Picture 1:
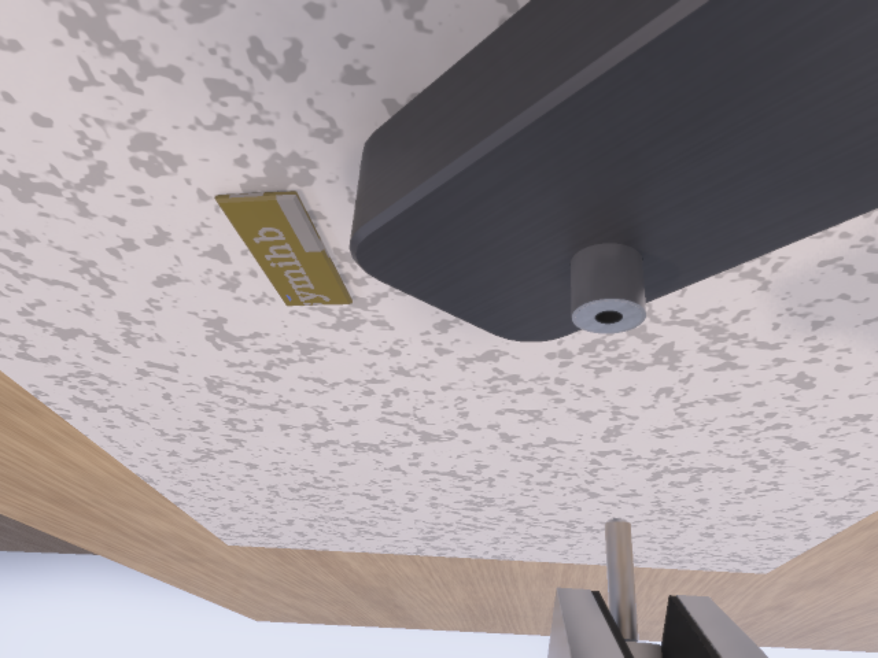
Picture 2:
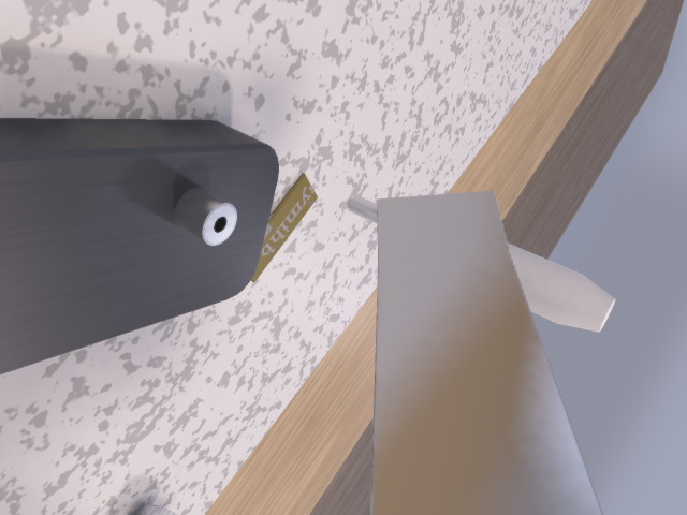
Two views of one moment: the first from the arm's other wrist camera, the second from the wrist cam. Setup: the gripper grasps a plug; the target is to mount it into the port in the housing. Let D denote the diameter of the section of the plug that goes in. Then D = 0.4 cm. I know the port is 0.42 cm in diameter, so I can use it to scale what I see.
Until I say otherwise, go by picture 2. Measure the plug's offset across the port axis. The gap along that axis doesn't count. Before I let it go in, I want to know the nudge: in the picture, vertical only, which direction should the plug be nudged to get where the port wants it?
Down

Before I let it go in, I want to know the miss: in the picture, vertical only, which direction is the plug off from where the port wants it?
Up

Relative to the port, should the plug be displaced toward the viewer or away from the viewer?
Toward the viewer

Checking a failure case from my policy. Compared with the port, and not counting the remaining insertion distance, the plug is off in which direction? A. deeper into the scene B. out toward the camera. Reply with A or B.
A

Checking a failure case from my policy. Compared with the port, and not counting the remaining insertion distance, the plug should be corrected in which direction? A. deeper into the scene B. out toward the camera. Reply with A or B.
B

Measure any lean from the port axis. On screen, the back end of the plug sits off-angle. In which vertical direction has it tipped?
Up

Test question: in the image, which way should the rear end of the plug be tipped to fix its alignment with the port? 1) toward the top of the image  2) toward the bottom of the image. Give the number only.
2

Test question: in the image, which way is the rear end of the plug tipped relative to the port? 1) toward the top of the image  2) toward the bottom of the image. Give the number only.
1
